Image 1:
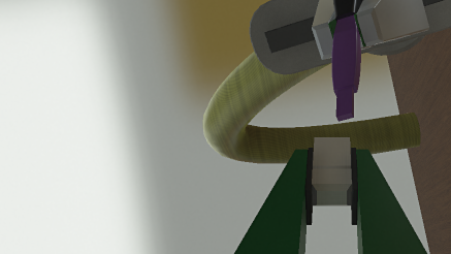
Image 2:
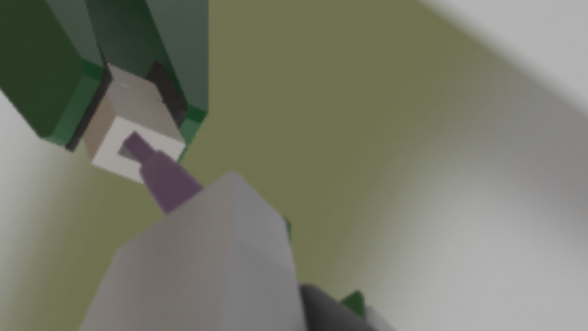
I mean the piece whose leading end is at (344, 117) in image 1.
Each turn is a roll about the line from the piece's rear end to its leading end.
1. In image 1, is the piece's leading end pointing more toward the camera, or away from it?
Toward

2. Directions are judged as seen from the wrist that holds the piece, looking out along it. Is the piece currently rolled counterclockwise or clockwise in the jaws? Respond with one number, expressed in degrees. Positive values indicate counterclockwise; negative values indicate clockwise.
0.0
